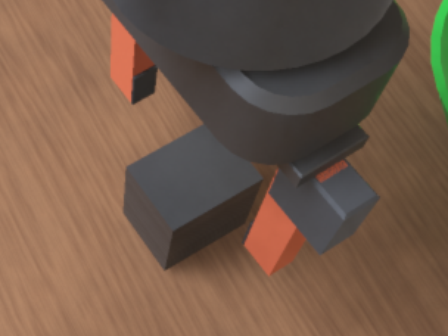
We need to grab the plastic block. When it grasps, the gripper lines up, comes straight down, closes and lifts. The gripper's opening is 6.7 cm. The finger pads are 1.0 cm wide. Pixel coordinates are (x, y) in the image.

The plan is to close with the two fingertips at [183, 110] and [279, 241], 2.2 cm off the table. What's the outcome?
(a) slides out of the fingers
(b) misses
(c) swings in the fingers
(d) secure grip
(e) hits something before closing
d
